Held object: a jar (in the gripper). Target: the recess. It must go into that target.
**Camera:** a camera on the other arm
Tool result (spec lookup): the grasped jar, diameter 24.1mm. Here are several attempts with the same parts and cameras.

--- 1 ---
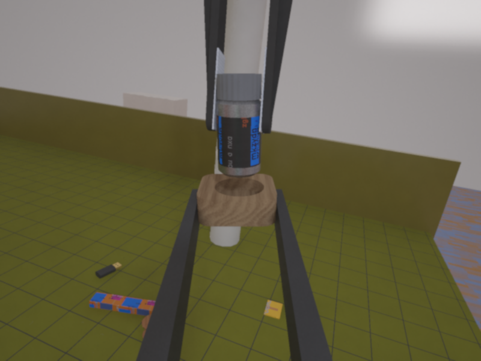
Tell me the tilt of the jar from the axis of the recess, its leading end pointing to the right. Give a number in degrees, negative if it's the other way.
0
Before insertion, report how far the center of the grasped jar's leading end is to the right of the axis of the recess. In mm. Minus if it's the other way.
0.0
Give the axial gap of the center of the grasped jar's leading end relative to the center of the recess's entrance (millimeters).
9.2 mm

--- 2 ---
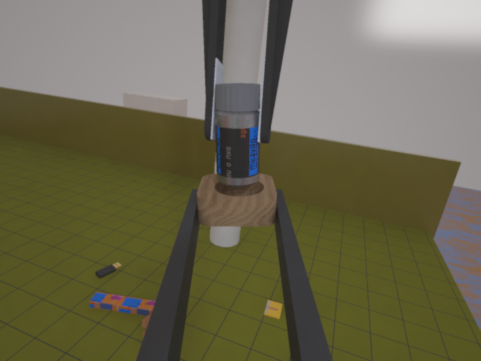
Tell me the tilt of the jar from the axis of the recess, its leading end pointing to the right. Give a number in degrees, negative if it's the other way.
0
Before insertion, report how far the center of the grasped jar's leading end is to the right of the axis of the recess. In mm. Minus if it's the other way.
-0.7
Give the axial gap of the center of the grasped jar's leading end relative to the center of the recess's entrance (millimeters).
4.2 mm

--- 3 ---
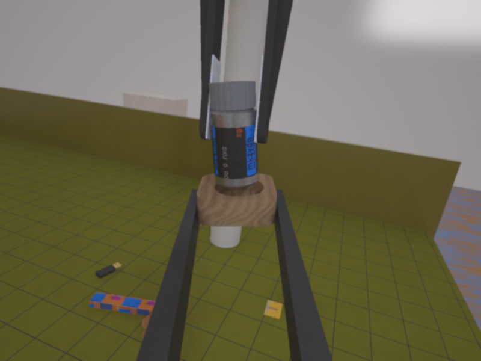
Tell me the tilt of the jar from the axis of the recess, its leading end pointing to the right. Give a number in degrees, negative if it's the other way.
2
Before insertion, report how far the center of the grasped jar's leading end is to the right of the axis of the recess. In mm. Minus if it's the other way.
-1.4
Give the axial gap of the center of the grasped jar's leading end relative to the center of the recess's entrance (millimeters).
5.5 mm

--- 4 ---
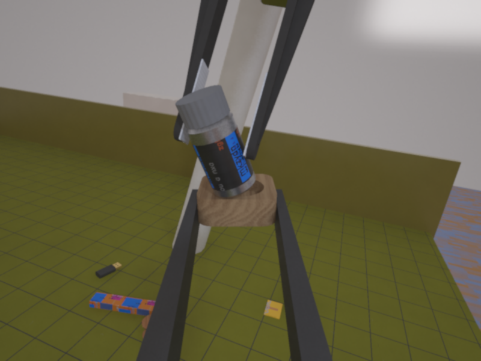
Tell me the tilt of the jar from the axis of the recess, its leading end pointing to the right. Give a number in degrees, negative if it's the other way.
19
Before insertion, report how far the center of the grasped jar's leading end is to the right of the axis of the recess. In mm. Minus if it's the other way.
-2.1
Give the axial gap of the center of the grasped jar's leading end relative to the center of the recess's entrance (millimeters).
4.0 mm

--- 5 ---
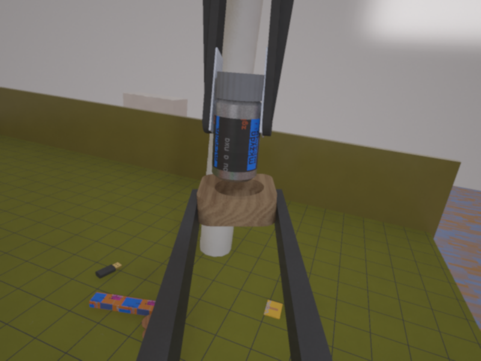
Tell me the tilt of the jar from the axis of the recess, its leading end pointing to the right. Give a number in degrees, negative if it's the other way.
-4
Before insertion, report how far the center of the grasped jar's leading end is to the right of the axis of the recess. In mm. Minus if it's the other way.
-3.0
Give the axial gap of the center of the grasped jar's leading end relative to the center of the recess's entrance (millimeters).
9.9 mm

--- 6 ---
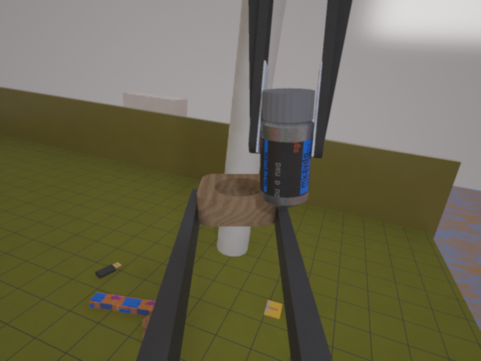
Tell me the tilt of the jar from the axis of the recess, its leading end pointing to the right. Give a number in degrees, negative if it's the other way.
1
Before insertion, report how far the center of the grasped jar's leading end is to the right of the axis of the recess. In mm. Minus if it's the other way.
23.9
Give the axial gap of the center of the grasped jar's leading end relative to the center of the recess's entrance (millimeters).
2.8 mm

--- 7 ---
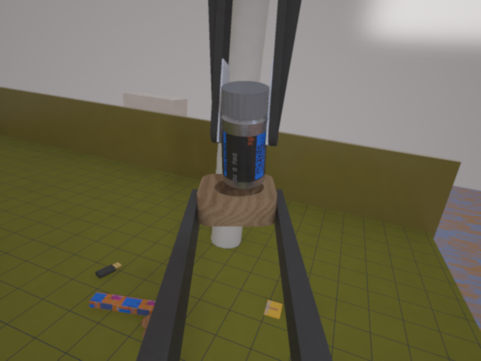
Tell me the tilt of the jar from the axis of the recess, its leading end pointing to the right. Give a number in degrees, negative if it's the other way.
-1
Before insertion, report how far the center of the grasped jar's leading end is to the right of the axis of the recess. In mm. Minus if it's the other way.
2.4
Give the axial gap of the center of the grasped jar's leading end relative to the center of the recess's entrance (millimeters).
4.7 mm

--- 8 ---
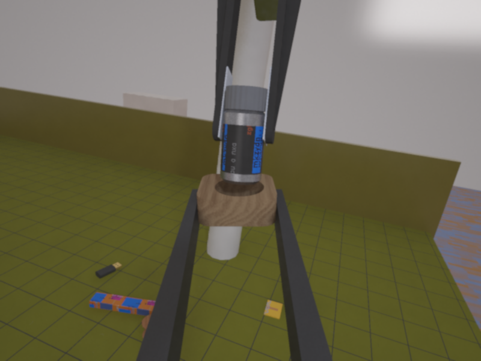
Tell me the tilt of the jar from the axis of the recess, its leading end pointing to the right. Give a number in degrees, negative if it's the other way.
-4
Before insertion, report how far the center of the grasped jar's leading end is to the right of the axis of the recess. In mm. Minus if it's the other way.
0.5
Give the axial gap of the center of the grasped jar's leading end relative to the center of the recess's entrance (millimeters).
2.4 mm
